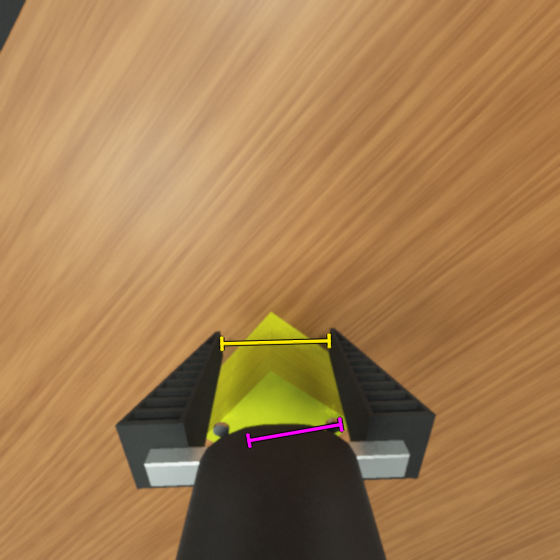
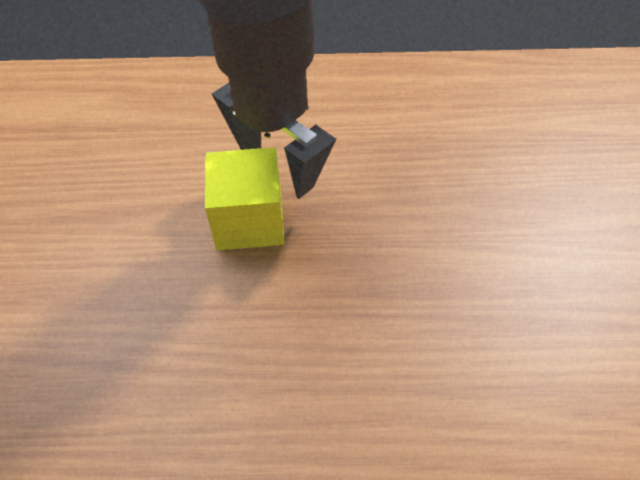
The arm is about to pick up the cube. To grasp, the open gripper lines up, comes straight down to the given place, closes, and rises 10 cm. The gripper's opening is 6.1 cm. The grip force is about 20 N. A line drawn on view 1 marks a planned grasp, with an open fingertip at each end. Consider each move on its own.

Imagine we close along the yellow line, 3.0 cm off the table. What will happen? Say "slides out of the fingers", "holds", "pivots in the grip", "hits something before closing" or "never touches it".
slides out of the fingers

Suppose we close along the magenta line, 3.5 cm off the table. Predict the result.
It slips out as the fingers close.
